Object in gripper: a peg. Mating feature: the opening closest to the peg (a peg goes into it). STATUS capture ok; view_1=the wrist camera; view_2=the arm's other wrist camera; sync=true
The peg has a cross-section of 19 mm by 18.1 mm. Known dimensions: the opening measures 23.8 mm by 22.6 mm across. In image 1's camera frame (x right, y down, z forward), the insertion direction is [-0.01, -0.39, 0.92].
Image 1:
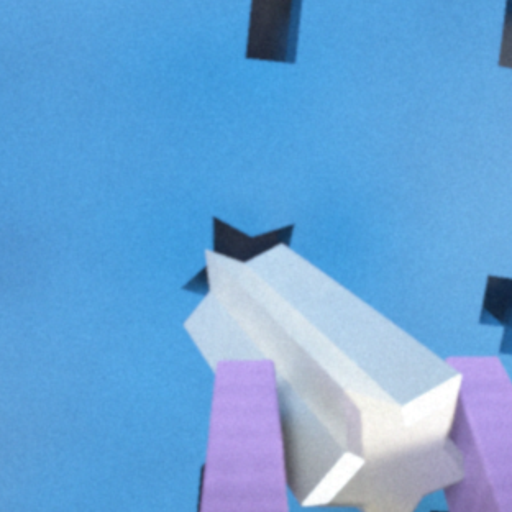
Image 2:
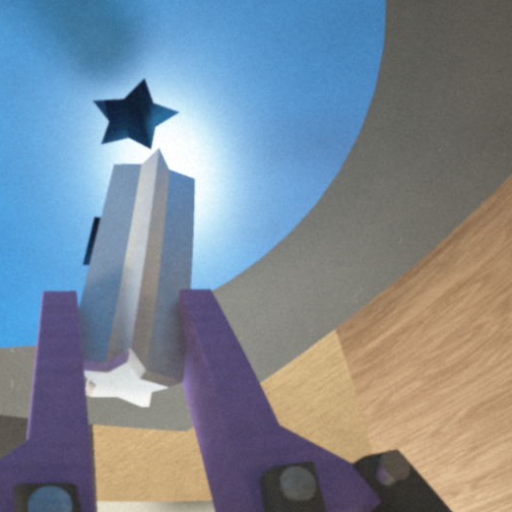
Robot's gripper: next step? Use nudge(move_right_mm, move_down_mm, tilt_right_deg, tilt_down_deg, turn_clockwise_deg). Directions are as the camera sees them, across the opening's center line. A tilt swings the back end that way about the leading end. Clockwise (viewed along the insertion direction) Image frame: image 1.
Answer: nudge(1.5, 2.2, -14, -1, 7)
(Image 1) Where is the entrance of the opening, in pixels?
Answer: (247, 273)
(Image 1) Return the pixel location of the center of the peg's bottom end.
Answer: (242, 296)
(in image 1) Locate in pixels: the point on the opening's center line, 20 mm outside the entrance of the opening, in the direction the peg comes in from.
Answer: (251, 305)
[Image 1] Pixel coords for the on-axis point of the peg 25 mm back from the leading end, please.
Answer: (297, 354)
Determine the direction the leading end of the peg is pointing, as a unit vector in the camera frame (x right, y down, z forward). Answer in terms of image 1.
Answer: [-0.26, -0.40, 0.88]
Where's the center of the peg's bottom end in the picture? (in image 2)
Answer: (153, 178)
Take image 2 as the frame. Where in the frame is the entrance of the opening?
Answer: (134, 117)
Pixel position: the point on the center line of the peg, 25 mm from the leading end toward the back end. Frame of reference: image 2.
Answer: (142, 254)
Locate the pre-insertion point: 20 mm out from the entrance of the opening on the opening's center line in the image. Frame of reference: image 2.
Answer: (146, 163)
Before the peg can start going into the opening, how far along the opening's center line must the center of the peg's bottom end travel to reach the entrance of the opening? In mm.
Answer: 22.7 mm
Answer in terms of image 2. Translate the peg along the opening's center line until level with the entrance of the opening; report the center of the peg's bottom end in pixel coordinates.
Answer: (138, 124)
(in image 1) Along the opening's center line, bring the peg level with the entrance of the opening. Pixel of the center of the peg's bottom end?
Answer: (239, 262)
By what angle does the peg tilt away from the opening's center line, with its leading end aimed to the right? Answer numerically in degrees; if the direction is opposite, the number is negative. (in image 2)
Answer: 13.1
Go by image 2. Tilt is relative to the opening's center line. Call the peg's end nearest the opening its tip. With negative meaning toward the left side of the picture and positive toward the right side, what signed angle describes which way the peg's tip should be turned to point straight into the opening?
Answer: -13.1°
